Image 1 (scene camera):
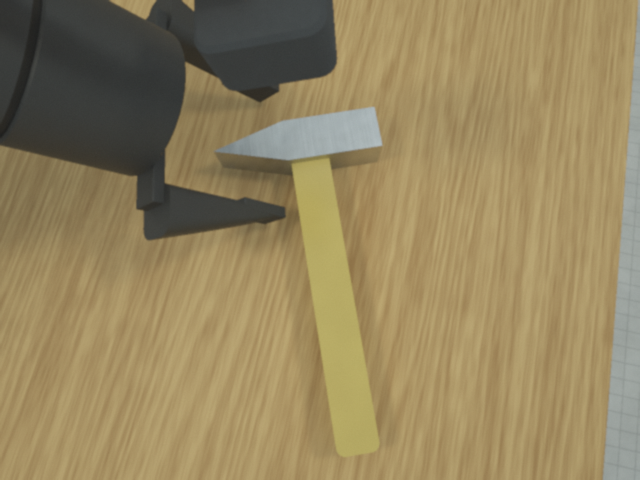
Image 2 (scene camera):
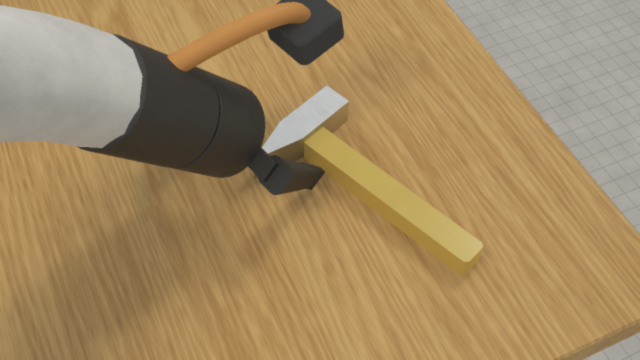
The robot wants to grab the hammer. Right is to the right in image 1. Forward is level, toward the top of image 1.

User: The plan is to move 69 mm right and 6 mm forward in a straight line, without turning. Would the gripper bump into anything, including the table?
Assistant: Yes
